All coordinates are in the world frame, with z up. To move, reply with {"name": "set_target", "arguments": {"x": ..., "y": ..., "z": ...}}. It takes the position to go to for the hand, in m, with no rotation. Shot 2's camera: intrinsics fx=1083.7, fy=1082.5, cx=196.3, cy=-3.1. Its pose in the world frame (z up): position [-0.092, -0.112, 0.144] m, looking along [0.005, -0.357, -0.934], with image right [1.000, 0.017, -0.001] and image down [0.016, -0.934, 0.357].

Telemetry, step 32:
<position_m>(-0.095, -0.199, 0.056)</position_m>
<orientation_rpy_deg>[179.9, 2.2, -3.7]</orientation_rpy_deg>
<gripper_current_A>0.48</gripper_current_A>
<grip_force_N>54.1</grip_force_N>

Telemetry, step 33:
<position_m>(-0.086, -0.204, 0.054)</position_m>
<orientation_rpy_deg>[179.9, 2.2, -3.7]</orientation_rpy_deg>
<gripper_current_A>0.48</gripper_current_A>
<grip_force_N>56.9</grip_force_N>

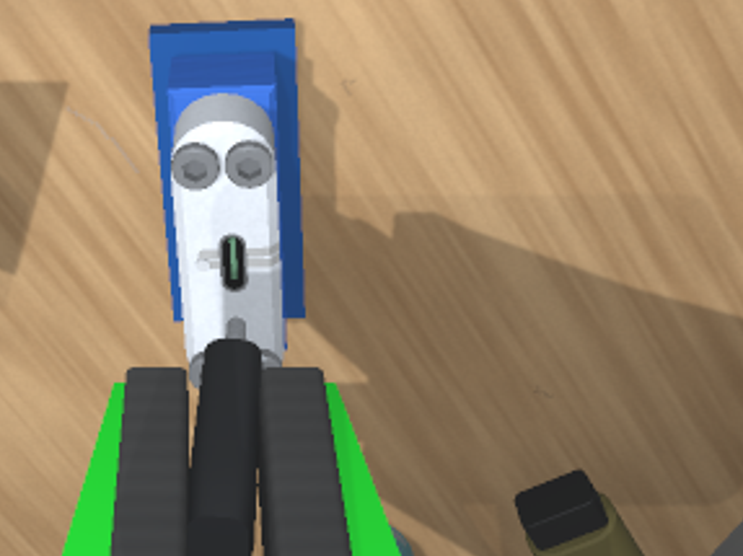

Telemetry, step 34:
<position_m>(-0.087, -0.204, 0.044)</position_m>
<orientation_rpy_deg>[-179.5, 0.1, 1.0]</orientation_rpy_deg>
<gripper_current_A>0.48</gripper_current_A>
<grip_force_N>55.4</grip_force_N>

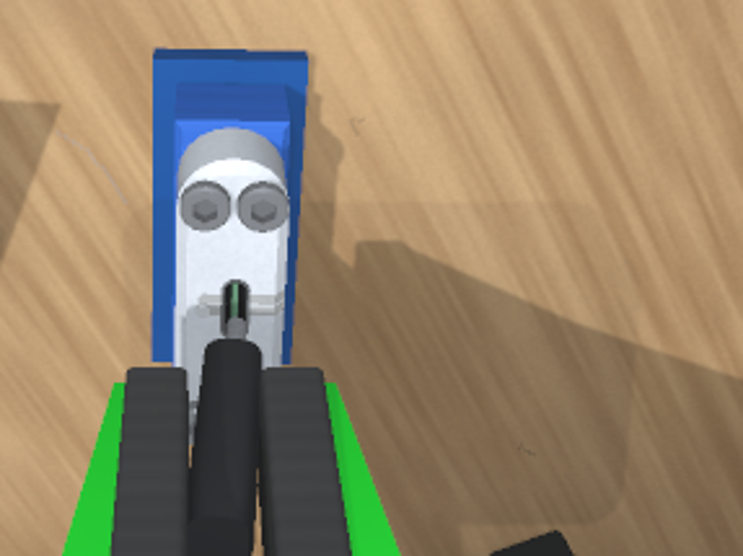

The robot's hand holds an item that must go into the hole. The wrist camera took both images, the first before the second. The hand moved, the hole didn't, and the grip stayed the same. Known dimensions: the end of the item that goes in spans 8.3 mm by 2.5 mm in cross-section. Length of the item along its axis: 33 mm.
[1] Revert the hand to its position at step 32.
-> {"name": "set_target", "arguments": {"x": -0.095, "y": -0.199, "z": 0.056}}
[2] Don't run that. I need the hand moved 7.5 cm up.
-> {"name": "set_target", "arguments": {"x": -0.087, "y": -0.204, "z": 0.119}}
